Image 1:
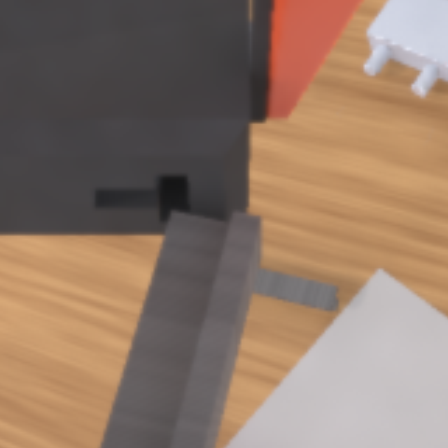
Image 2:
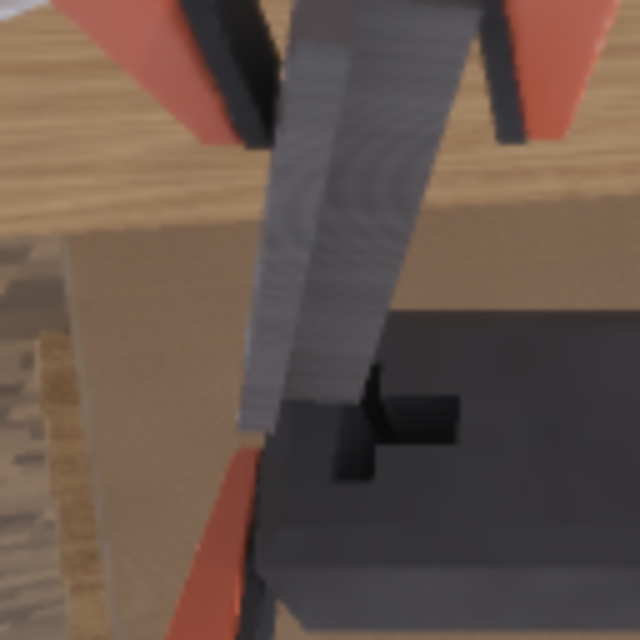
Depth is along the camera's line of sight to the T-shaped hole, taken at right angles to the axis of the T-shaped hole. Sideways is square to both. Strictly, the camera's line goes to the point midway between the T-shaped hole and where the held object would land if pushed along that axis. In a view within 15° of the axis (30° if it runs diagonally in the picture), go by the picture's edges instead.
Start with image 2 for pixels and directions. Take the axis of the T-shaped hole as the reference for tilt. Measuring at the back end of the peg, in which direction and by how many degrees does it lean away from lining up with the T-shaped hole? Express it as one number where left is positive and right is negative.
-13°
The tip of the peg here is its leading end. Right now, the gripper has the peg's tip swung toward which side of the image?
Left
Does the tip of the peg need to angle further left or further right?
Further right
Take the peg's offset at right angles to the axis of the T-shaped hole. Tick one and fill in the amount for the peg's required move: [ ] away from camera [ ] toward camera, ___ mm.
Toward camera, 5 mm
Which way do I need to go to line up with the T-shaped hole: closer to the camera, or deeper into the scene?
Closer to the camera.
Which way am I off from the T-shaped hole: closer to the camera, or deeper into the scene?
Deeper into the scene.
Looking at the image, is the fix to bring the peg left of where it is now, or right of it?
The fix is to bring it right.
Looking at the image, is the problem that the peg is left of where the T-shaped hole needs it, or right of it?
It's left of it.
